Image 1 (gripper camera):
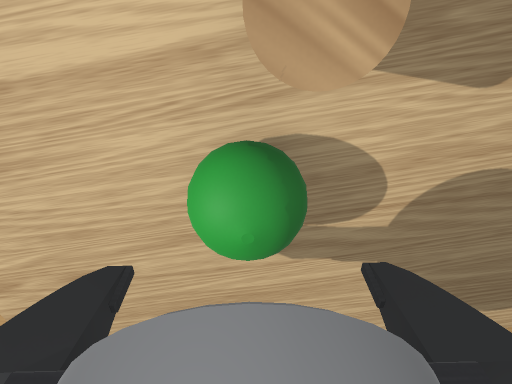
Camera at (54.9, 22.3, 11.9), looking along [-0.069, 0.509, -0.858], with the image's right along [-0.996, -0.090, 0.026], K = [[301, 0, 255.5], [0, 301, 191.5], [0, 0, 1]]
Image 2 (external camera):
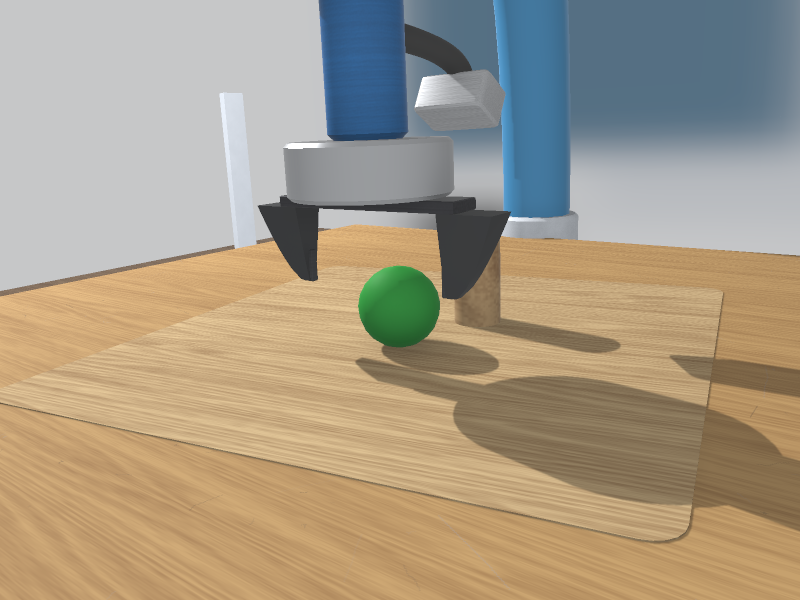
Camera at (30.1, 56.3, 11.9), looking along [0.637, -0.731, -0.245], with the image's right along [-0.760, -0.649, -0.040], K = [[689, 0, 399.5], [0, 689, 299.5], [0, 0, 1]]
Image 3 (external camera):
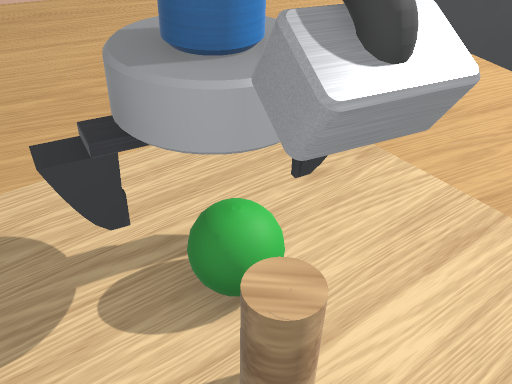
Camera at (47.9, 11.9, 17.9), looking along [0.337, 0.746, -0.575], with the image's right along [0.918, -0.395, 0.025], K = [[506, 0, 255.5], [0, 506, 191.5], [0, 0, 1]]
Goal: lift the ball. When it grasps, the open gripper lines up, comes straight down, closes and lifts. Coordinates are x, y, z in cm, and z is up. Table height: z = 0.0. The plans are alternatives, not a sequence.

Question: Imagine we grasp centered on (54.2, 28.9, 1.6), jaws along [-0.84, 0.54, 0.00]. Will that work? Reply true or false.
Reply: true

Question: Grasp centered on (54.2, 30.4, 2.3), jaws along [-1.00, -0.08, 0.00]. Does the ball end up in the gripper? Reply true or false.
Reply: false

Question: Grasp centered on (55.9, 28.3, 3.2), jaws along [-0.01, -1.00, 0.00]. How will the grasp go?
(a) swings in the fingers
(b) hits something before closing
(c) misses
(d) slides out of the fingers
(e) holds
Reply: d

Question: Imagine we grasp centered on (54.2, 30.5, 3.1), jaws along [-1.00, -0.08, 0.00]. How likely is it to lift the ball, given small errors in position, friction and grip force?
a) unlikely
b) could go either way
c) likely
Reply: a

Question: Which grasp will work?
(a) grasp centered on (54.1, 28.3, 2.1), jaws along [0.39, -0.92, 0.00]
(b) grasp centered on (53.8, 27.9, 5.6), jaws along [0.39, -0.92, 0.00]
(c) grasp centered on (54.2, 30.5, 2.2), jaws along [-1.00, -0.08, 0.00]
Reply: (a)

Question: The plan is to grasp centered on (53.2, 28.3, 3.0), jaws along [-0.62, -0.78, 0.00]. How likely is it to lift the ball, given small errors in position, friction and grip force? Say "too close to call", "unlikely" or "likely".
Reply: too close to call

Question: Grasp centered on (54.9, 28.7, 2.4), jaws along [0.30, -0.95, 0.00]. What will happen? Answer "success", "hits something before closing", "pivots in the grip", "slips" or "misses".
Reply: success

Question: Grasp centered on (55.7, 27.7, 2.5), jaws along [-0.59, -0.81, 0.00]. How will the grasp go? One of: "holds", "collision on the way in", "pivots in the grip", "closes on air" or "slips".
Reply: collision on the way in
